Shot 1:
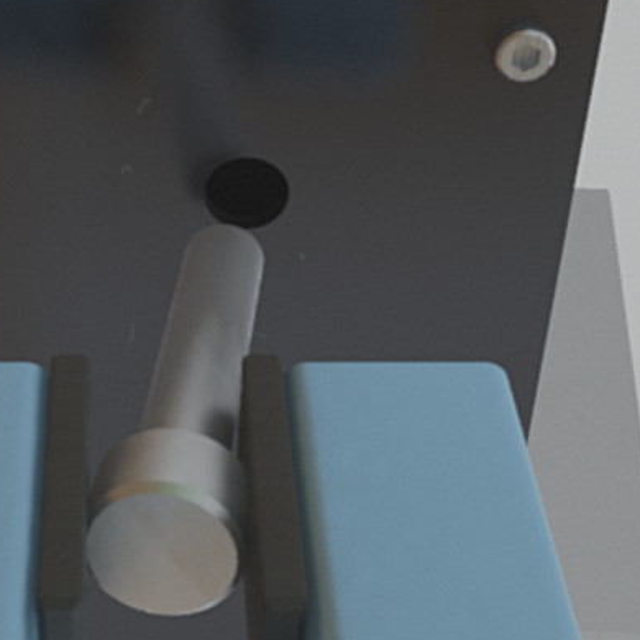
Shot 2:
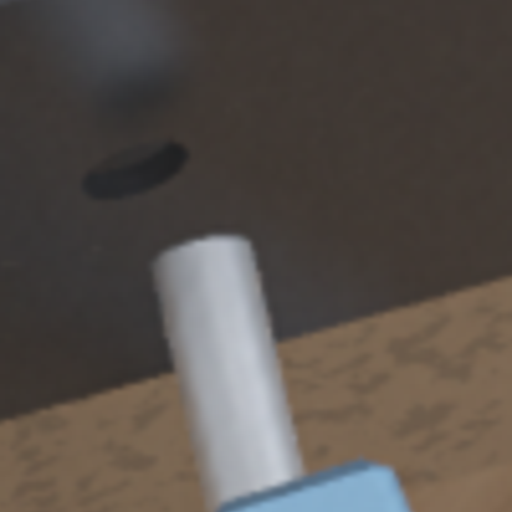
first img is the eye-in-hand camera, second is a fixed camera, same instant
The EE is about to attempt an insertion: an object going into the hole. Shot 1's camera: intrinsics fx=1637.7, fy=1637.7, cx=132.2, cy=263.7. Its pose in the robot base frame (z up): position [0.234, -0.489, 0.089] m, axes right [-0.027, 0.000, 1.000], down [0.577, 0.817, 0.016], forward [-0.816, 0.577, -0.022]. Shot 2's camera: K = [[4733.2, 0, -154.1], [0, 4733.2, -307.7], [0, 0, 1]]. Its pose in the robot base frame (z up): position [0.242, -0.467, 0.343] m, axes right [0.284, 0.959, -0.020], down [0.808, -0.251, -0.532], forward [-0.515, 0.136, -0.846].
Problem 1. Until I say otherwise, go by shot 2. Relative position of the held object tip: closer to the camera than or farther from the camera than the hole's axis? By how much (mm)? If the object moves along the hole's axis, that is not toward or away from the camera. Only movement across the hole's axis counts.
farther, 2.1 mm
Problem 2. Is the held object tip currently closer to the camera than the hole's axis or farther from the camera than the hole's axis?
farther
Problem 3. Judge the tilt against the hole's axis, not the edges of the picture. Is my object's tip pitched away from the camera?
No.
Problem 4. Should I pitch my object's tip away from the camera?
Yes.
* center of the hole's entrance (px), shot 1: [246, 193]
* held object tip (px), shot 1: [224, 259]
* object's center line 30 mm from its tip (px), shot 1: [171, 503]
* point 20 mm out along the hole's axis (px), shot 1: [255, 356]
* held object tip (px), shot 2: [201, 256]
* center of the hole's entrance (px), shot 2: [135, 170]
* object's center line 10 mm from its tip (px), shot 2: [239, 420]
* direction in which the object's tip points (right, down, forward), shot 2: [-0.18, -0.89, 0.42]
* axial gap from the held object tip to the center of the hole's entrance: 5.5 mm
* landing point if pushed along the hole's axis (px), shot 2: [170, 173]
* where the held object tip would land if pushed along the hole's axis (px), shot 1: [222, 218]
